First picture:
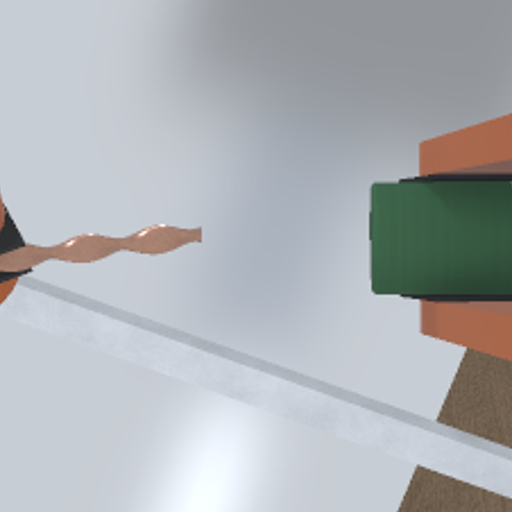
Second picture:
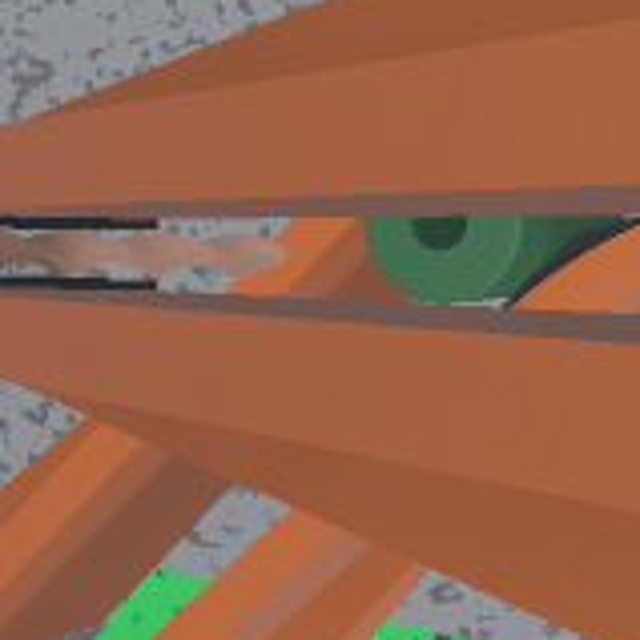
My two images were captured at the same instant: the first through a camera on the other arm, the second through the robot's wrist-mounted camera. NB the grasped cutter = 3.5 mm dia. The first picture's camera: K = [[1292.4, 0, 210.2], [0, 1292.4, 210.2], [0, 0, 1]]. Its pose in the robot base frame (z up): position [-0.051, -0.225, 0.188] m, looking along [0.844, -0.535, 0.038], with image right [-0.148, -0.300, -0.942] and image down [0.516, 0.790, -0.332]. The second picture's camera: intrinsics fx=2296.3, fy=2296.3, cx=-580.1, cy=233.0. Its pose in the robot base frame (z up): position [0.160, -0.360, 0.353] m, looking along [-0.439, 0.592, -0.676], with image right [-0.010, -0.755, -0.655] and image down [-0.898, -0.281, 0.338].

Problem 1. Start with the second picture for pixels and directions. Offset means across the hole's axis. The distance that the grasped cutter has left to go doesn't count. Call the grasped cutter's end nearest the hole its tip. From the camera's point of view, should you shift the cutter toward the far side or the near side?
The near side

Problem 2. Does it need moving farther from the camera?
No.

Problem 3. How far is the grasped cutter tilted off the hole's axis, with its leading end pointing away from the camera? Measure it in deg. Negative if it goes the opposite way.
-5.9

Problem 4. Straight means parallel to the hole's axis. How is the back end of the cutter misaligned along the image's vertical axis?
Tilted up

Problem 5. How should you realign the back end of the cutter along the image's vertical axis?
Tilt it down

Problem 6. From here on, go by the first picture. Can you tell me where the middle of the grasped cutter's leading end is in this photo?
[201, 234]

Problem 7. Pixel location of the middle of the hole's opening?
[371, 238]

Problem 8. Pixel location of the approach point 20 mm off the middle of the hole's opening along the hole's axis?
[206, 239]

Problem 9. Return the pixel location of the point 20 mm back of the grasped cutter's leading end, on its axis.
[36, 254]

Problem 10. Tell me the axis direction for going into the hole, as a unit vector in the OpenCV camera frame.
[1.00, -0.01, -0.09]

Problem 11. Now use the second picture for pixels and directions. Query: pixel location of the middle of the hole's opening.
[438, 220]

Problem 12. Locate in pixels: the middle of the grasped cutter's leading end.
[270, 257]

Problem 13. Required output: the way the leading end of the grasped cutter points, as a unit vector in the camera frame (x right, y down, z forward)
[0.87, 0.02, 0.49]

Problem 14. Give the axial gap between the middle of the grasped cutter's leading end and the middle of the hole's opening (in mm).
20.4 mm

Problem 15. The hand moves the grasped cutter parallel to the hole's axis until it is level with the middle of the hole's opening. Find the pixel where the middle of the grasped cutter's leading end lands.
[421, 244]

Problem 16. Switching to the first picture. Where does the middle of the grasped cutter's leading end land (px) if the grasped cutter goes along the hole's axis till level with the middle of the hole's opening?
[372, 233]

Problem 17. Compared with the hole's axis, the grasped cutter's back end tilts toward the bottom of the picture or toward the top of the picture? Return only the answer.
down

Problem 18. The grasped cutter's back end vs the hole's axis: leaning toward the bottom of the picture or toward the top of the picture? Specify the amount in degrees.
down, 6.5°
